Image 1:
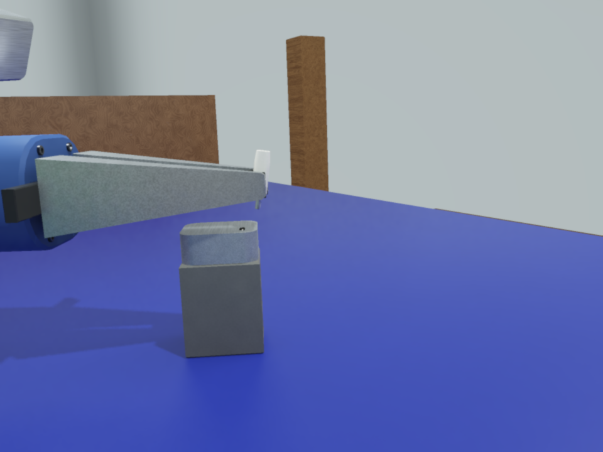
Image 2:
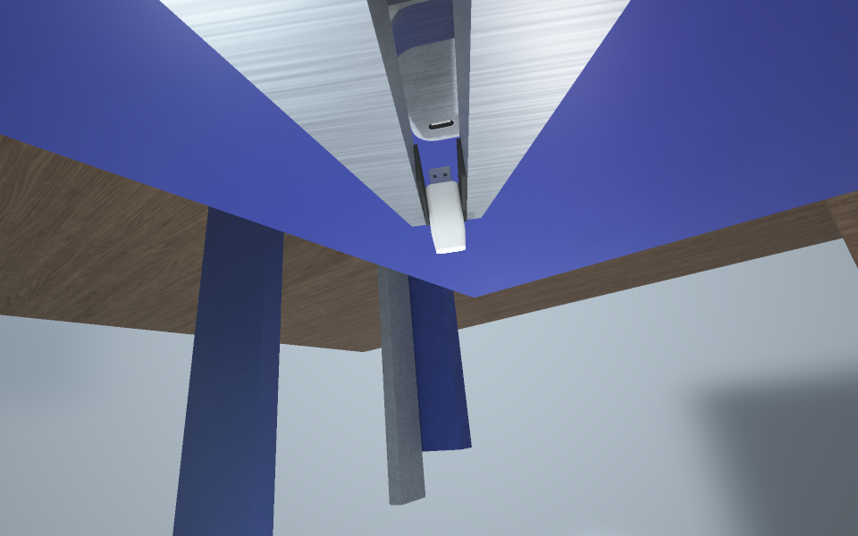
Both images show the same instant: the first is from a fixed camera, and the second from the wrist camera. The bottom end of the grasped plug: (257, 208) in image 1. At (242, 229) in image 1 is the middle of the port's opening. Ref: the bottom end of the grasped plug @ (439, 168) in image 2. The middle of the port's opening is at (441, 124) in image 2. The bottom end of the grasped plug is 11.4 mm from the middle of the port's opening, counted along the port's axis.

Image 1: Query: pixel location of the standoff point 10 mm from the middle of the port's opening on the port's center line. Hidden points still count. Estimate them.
(241, 210)
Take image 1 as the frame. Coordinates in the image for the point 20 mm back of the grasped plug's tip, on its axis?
(261, 170)
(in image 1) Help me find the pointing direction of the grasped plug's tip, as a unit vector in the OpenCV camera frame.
[-0.11, 0.98, 0.16]
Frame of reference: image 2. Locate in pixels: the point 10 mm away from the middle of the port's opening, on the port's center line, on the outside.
(444, 148)
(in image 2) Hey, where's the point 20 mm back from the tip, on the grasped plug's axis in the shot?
(446, 221)
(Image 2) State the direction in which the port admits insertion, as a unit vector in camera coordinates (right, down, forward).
[-0.09, -0.93, 0.35]
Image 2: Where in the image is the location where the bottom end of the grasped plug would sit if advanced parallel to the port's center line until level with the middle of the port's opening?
(435, 142)
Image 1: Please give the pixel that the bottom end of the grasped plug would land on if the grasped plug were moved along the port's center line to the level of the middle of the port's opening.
(258, 229)
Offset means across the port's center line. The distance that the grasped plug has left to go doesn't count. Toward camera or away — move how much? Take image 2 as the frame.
9.0 mm toward the camera.
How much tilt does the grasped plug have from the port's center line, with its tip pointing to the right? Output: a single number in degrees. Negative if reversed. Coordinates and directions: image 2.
-1
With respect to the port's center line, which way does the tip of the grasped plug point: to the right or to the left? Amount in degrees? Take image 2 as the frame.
1° left
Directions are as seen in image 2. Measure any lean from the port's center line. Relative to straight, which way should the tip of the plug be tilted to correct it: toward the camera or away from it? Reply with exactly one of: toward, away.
away
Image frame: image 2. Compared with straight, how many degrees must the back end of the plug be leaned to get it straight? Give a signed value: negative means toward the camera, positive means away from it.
-8°
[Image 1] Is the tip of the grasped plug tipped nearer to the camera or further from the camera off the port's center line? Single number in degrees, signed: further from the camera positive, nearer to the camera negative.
-1
